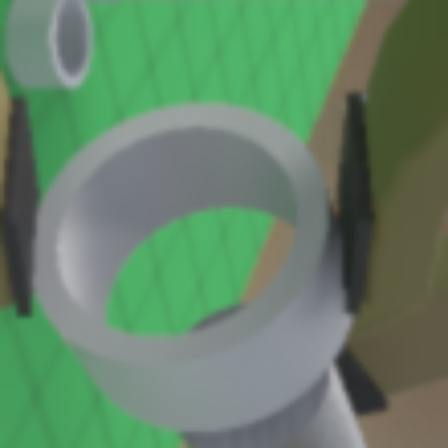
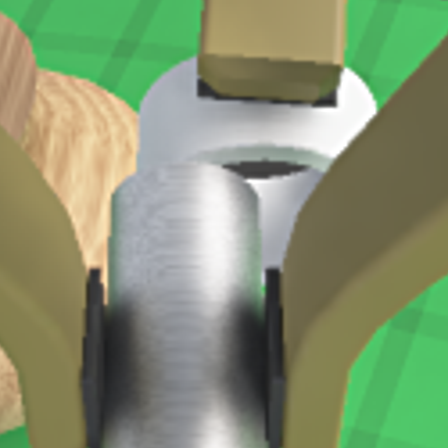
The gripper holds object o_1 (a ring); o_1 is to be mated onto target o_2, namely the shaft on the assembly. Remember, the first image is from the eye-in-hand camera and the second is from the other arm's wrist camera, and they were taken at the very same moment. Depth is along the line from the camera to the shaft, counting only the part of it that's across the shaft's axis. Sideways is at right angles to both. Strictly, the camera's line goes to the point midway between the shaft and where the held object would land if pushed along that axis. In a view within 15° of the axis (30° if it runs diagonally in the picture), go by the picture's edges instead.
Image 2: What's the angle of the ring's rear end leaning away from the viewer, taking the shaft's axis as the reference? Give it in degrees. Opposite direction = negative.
0
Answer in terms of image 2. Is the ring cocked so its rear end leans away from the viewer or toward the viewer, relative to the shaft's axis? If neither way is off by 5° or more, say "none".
none
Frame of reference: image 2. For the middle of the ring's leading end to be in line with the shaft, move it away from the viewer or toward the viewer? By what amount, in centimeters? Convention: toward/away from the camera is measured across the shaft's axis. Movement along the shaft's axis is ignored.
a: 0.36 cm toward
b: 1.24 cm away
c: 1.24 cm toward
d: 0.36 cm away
a
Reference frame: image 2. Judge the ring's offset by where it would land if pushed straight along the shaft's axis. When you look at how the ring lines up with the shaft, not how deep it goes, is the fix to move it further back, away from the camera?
No
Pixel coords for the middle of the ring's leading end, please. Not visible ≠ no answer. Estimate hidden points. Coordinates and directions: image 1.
(214, 303)
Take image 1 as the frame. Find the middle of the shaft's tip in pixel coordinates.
(245, 377)
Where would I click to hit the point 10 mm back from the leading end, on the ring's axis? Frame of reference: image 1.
(192, 260)
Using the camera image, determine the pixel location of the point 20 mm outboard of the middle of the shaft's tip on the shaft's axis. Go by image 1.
(200, 289)
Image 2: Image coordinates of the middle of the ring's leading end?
(260, 220)
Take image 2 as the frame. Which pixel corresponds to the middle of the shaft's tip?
(184, 206)
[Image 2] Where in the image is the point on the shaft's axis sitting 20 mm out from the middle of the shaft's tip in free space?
(185, 92)
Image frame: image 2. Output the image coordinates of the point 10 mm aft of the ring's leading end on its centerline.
(258, 161)
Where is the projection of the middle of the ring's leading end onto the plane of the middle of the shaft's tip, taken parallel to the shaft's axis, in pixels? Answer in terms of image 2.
(261, 221)
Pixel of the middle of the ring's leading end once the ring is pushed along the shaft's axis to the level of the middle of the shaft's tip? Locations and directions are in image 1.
(214, 304)
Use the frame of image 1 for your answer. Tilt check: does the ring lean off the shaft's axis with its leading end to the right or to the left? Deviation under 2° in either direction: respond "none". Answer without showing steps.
none
